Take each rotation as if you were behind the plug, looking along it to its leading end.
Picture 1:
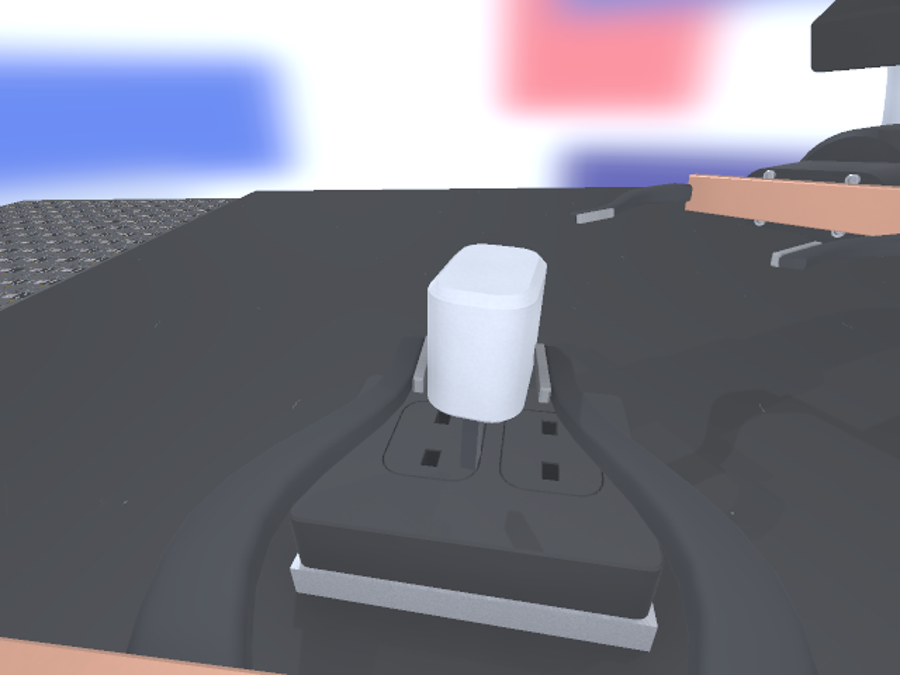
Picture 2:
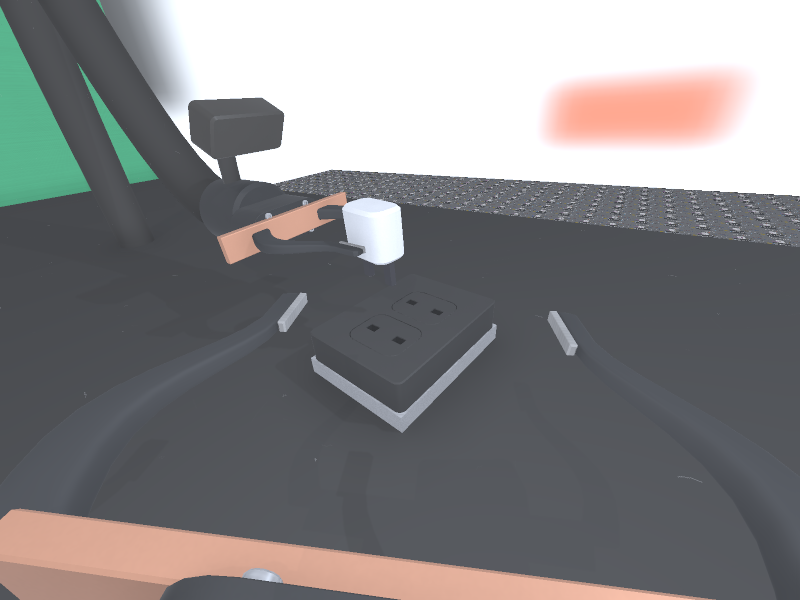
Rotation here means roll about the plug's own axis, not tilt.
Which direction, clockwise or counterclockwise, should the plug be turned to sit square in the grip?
counterclockwise
